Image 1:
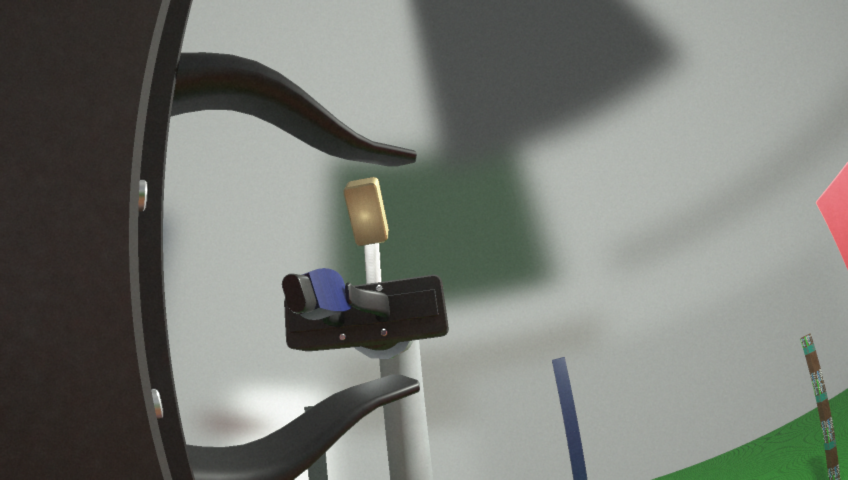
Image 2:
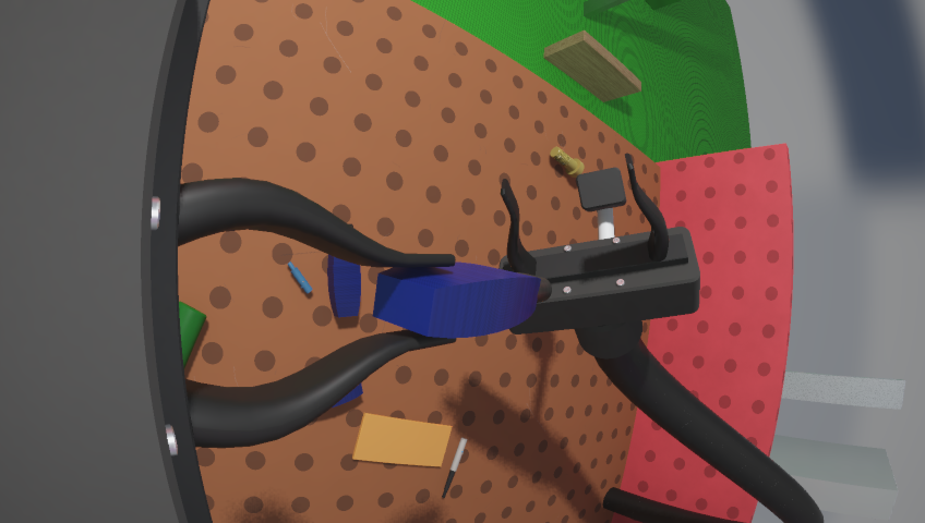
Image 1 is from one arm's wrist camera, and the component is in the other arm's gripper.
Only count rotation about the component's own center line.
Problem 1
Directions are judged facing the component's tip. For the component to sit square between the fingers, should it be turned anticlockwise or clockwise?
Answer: Clockwise
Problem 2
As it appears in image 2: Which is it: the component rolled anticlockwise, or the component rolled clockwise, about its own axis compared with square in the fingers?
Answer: Clockwise
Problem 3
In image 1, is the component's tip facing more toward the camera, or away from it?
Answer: Toward
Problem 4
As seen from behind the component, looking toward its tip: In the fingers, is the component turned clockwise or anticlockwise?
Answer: Clockwise
